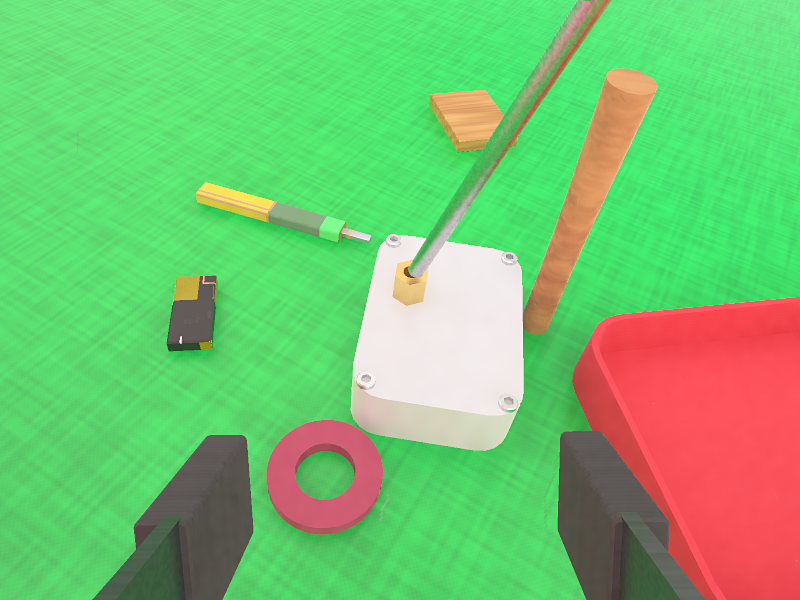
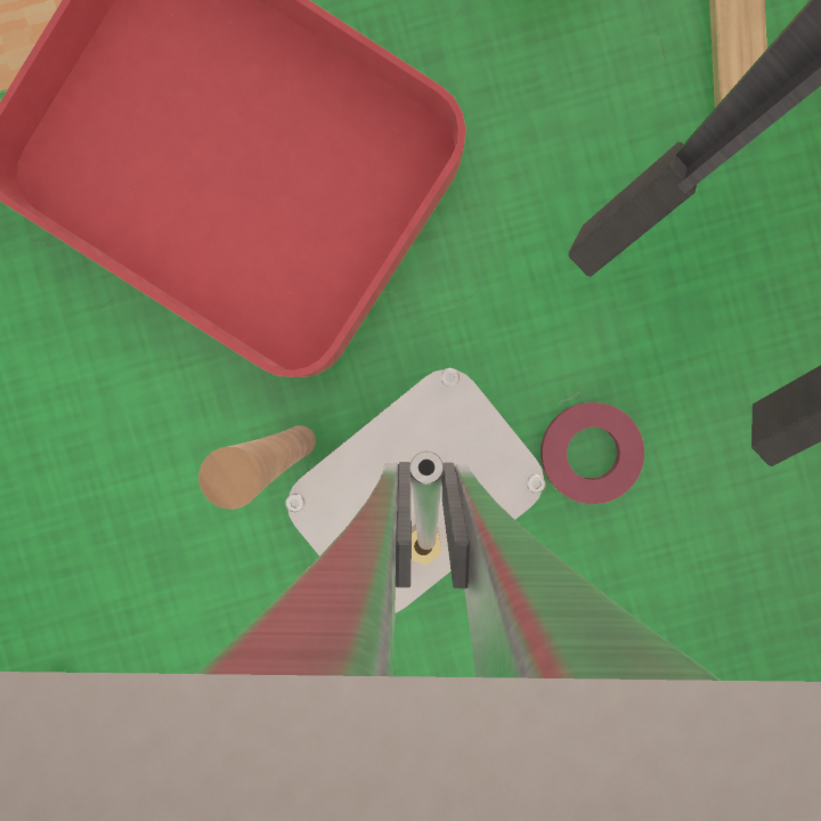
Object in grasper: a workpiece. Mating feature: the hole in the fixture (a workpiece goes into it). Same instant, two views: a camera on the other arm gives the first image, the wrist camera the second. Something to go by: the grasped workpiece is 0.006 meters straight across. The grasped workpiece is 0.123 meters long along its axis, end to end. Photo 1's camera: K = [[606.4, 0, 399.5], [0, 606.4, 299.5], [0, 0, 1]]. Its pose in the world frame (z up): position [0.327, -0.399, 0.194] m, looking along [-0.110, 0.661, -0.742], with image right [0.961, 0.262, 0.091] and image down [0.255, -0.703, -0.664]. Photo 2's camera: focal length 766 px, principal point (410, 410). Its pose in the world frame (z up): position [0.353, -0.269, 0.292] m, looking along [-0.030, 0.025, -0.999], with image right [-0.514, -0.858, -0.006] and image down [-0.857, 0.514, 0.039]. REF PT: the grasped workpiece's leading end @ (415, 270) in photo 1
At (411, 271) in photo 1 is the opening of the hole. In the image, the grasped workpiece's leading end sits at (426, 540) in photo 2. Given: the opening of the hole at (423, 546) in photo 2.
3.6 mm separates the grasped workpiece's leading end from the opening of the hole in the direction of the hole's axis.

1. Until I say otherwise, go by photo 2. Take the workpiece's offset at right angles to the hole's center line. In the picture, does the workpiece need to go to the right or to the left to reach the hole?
It needs to go to the left.
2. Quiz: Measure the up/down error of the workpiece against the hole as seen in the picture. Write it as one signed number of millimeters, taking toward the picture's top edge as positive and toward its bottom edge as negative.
+2.7 mm
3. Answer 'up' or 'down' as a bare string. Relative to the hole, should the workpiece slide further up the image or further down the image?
down
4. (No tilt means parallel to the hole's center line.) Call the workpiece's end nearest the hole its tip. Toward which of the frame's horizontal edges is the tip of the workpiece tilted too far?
Toward the bottom edge
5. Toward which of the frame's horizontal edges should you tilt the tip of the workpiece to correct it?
Toward the top edge
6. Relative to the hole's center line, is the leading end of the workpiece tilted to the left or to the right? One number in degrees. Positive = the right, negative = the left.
1
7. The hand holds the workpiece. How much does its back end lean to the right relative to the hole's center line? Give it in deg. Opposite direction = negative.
-1
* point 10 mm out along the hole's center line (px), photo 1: (414, 252)
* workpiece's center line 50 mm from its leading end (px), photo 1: (472, 184)
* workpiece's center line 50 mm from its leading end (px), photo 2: (426, 521)
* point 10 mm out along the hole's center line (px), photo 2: (423, 552)
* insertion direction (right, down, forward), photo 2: [0.01, -0.04, 1.00]
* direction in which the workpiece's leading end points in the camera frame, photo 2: [0.02, 0.27, 0.96]
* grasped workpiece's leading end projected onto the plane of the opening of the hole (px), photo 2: (426, 538)
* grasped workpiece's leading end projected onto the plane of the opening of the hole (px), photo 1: (414, 277)
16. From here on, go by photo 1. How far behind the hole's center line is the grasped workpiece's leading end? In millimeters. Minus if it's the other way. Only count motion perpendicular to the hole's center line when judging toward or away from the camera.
-2.5
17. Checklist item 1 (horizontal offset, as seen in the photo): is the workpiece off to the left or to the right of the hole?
Right
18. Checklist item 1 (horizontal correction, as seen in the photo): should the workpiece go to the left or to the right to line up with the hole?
Left
